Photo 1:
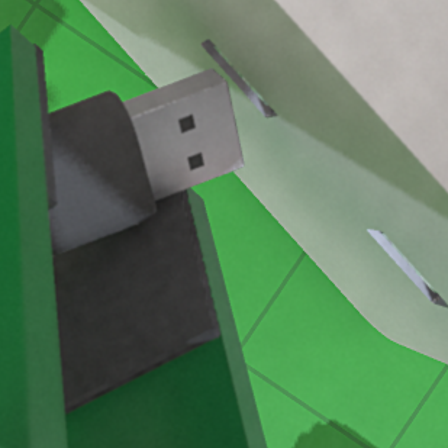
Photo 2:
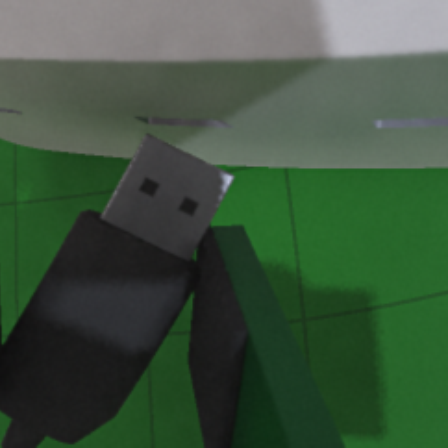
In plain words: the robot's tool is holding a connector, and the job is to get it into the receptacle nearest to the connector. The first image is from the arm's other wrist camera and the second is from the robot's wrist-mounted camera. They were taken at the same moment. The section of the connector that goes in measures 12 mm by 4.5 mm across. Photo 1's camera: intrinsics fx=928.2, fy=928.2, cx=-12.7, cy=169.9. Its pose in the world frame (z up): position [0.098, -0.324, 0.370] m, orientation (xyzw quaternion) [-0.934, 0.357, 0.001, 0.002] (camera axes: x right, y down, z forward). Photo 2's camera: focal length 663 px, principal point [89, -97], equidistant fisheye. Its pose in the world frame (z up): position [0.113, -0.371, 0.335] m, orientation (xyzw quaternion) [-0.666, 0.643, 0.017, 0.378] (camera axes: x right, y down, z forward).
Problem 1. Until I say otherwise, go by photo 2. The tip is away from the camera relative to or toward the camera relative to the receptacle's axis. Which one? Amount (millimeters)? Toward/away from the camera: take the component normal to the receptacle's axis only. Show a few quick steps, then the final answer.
Photo 2: tip at [189, 154], receptacle at [183, 122]
Photo 1: tip at [229, 117], receptacle at [238, 79]
Let g be the gap along the axis, d the offset away from photo 2's camera, and s the offset to the right in photo 2
s ≈ 1.4 mm
In photo 2 it looks 3.8 mm out along the axis: 0.98 g + 0.18 d = 3.8
In photo 1 it looks 2.7 mm across the axis (down is positive): -0.5 d + 0.87 s = 2.7
Solving: g = 4.4 mm, d = -3.0 mm
Answer: 3.0 mm toward
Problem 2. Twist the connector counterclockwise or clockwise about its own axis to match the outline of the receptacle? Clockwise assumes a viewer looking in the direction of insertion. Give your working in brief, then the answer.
Across its tip, its midline runs from [146, 132] to [233, 174]
Matched to the receptacle, that would run from [151, 135] to [230, 173]
So it's rolled about 30° clockwise
Answer: counterclockwise
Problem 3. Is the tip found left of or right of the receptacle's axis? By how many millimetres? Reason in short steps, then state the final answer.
Tip at [189, 154], receptacle at [183, 122]
Gap along the axis ≈ 4.4 mm
Pushed straight in, it lands at [194, 119]
Its miss has a component of 11.0 px right
Scale that way ≈ 7.92 px/mm
Offset = 11.0 / 7.92 = 1.4 mm
Answer: 1.4 mm right
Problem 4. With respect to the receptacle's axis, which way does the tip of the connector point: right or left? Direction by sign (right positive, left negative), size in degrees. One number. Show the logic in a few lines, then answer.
Tip at [189, 154]
30 mm back along its center line: [74, 356]
If it were straight, that would be at [150, 391]
The difference has a component of 82.7 px left
At about 8.32 px/mm, that's 82.7 / 8.32 = 9.9 mm
Its back end leans asin(9.9 / 30) = 19° that way, so its tip points right
Answer: 19
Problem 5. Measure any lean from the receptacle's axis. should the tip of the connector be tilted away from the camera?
yes
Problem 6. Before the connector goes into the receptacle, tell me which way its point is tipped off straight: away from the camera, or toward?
Toward
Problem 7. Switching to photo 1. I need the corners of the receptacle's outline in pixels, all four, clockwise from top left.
[199, 43], [208, 38], [278, 115], [266, 118]
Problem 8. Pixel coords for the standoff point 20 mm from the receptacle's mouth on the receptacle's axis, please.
[114, 189]
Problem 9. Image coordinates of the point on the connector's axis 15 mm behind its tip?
[111, 162]
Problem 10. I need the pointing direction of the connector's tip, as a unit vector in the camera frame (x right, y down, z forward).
[0.93, -0.36, 0.01]
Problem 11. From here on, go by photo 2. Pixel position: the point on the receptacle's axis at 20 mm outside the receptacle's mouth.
[159, 276]
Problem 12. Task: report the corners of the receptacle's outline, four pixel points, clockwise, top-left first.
[132, 116], [221, 120], [234, 127], [148, 124]
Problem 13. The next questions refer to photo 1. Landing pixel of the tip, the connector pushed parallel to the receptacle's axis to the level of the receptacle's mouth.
[256, 92]
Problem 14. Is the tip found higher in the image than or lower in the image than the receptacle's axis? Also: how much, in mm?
2.7 mm lower
